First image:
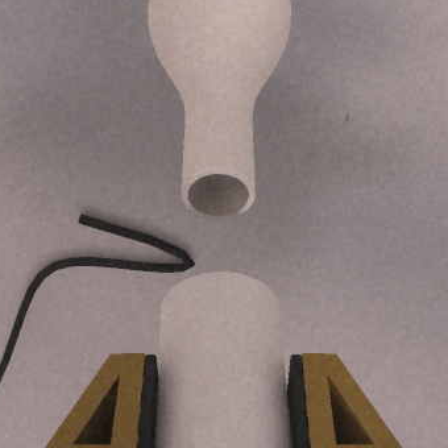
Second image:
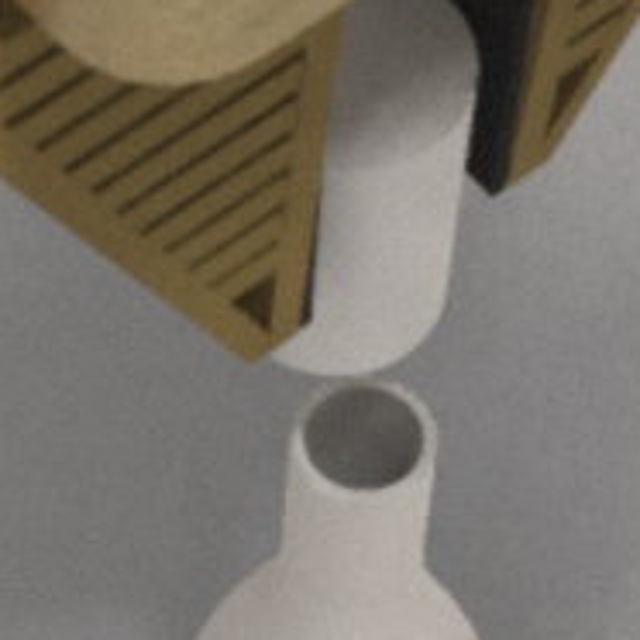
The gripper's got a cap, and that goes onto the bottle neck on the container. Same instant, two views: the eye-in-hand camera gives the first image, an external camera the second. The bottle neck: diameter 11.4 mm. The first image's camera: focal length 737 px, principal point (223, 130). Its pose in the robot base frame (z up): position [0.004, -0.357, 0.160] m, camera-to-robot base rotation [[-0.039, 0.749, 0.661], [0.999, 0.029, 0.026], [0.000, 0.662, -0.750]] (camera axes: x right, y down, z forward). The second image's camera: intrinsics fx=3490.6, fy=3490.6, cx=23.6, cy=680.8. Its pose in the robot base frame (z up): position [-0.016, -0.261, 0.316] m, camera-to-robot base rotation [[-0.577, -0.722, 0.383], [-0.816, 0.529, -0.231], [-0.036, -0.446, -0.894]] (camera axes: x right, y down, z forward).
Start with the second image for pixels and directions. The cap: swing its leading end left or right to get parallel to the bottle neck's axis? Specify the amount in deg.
0.3 deg right
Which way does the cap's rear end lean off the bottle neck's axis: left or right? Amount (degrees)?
0.3 deg right
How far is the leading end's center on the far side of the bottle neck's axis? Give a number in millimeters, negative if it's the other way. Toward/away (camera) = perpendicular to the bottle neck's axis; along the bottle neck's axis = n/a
3
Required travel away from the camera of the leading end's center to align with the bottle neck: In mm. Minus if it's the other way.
-3
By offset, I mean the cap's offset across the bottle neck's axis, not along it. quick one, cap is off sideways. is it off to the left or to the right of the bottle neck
to the left
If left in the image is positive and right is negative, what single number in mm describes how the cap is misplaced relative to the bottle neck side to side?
+3 mm
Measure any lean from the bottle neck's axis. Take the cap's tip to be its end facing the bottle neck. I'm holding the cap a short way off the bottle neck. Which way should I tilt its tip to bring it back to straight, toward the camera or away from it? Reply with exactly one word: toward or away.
toward
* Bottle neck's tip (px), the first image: (218, 195)
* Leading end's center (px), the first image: (219, 308)
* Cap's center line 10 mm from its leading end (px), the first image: (221, 372)
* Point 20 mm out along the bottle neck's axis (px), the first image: (217, 306)
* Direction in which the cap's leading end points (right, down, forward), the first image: [-0.03, -0.63, 0.77]
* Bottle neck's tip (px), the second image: (363, 438)
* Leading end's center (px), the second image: (335, 280)
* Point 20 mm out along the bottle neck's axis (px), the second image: (377, 297)
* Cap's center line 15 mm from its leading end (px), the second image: (345, 170)
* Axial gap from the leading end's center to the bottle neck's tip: 17 mm
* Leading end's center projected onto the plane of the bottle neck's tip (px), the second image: (325, 403)
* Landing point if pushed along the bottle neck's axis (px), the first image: (220, 214)
